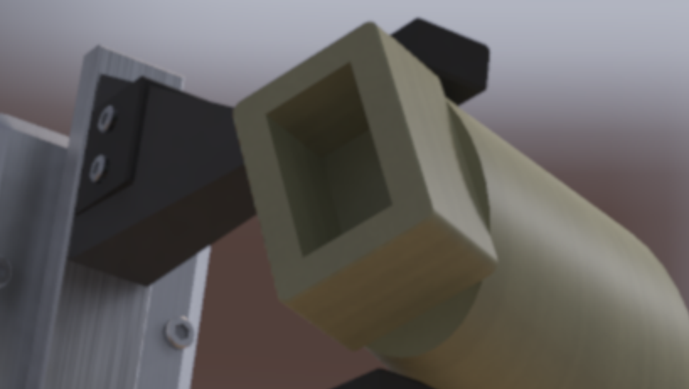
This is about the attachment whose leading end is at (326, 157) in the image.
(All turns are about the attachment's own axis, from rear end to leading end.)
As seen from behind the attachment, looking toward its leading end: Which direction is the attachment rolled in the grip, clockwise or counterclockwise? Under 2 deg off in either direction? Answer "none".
clockwise

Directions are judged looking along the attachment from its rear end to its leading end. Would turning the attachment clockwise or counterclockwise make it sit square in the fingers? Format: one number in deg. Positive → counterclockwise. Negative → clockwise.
23
